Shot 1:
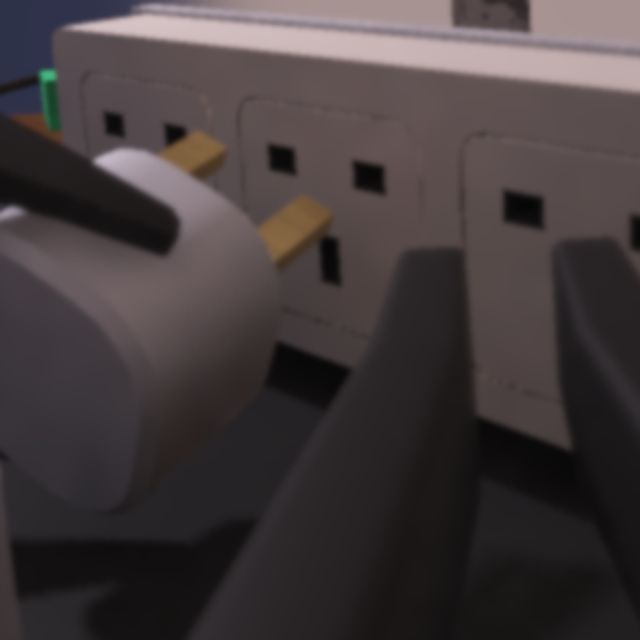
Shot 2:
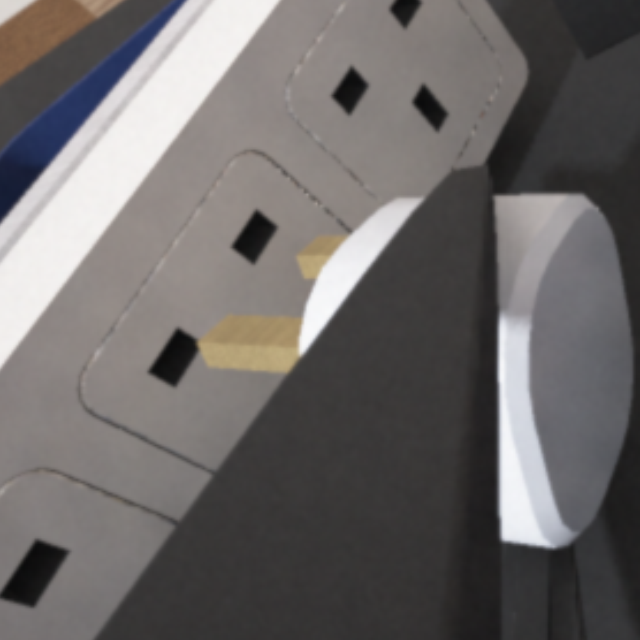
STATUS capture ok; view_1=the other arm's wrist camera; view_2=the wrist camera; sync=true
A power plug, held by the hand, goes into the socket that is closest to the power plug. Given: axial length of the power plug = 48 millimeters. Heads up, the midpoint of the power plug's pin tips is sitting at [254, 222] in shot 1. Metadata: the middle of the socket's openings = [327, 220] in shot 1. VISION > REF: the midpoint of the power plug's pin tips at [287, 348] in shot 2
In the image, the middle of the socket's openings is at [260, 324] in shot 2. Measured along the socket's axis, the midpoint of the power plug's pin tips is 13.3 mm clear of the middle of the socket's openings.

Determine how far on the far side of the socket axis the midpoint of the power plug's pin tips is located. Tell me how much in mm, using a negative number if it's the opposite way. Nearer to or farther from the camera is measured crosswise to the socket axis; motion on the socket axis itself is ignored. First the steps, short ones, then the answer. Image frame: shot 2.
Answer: Shot 2: tip at [287, 348], socket at [260, 324]
Shot 1: tip at [254, 222], socket at [327, 220]
Let g be the gap along the axis, d the offset away from shot 2's camera, and s the offset downward in shot 2
s ≈ 2.7 mm
In shot 2 it looks 4.6 mm out along the axis: 0.58 g + 0.82 d - 0.01 s = 4.6
In shot 1 it looks 11.7 mm out along the axis: 0.76 g + 0.06 d + 0.64 s = 11.7
Solving: g = 13.4 mm, d = -3.9 mm
Final answer: -3.9
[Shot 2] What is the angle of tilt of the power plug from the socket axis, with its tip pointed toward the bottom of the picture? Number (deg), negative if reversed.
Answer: 7
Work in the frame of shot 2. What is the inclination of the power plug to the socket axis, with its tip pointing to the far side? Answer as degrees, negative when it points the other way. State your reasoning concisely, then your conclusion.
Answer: If it were straight, the power plug would be seen about 37° from end-on
It's seen about 50° from end-on
Its back end leans 50 - 37 = 13° to the far side, so its tip points to the near side
Final answer: -13
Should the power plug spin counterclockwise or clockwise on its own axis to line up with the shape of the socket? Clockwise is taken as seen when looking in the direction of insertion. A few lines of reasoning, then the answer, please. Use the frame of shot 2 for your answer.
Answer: Across its tip, its midline runs from [261, 283] to [311, 407]
Matched to the socket, that would run from [241, 310] to [327, 380]
So it's rolled about 27° clockwise
Final answer: Counterclockwise
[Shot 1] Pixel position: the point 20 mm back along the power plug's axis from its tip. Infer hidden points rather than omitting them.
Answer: [175, 280]
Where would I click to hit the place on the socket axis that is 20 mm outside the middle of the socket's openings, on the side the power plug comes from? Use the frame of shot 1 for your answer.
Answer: [238, 252]
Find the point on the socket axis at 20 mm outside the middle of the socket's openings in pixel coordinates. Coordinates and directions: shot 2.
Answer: [339, 340]
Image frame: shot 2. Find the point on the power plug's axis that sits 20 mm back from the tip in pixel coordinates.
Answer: [401, 354]
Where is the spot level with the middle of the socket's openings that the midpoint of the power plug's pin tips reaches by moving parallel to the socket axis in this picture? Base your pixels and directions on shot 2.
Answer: [236, 336]
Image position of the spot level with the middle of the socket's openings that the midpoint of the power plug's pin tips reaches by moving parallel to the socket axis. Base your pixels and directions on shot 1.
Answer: [311, 202]
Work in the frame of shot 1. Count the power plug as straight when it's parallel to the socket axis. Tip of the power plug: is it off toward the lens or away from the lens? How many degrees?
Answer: Away from the lens, 6°
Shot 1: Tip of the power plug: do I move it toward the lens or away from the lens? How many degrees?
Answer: Toward the lens, 6°
